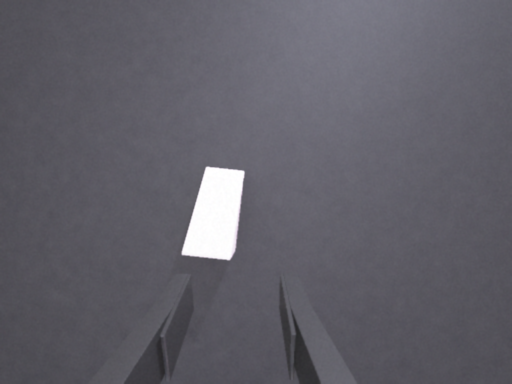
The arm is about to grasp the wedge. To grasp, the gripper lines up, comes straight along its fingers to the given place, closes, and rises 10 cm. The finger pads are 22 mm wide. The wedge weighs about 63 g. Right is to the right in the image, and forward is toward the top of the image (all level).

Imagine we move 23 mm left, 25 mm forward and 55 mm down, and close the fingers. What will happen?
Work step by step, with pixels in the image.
Open fingertips: [181, 237] and [241, 236]
Their height above the table: 42 mm
Way in: clear.
The fingers overlap it by 9 mm from their tips.
Width at the pads: 36 mm
Once gripped, the pads press on it head-on.
Weight: about 63 g
Center of mass: [216, 220]
The pads can hold that.
Answer: It's held firmly, and lifts cleanly.

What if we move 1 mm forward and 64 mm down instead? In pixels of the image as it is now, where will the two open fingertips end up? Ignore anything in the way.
[213, 265] and [271, 265]

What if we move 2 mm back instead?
[192, 295] and [279, 294]

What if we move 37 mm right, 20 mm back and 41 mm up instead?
[264, 383] and [392, 381]

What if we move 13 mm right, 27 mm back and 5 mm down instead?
[218, 340] and [303, 339]

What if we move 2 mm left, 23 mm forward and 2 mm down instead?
[191, 248] and [275, 247]

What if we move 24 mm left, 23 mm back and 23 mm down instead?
[163, 319] and [238, 318]

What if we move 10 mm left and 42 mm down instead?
[193, 273] and [259, 273]

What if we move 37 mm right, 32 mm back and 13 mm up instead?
[261, 369] and [359, 368]
